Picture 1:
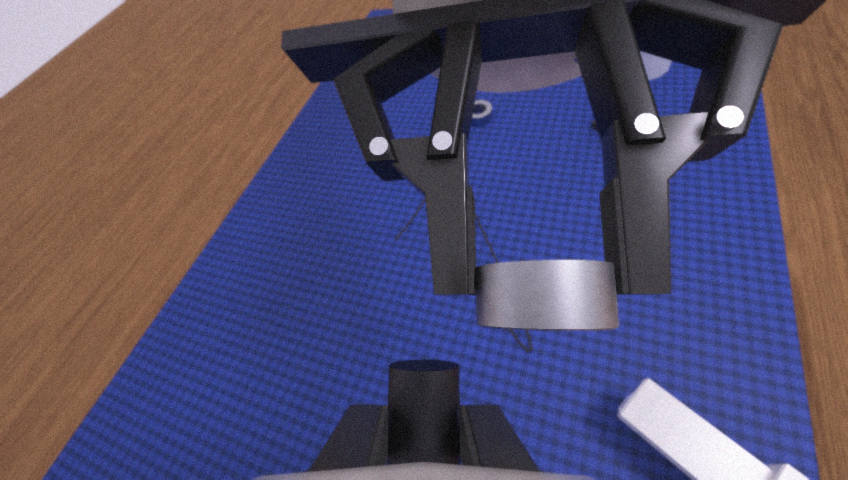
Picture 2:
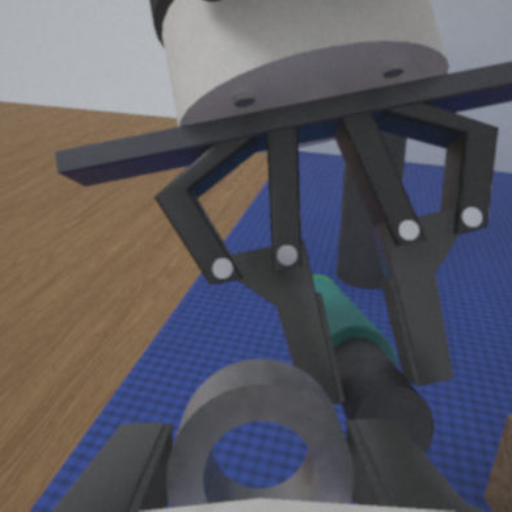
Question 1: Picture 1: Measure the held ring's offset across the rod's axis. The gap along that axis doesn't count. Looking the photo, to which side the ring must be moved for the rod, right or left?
Left
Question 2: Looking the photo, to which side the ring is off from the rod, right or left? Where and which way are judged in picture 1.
Right
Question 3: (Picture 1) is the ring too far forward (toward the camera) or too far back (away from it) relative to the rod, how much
too far forward, 4.0 mm
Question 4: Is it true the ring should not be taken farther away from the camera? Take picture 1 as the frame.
No
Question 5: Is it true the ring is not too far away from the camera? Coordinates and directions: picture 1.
Yes
